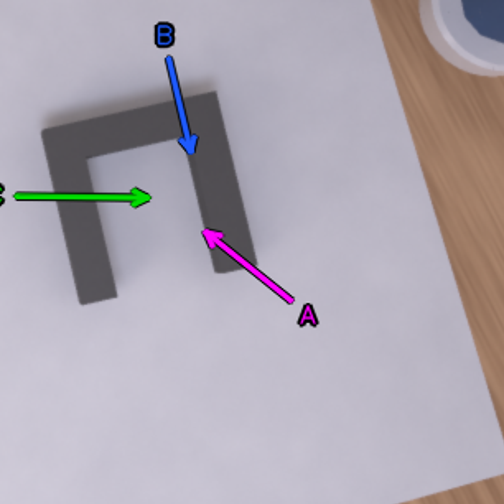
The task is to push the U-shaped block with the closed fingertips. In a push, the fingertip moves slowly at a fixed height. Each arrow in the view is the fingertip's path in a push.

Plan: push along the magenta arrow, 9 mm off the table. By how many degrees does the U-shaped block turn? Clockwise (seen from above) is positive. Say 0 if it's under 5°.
0

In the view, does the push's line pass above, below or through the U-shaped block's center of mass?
Through it

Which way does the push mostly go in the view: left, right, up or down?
left

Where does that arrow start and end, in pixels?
From (291, 300) to (206, 232)
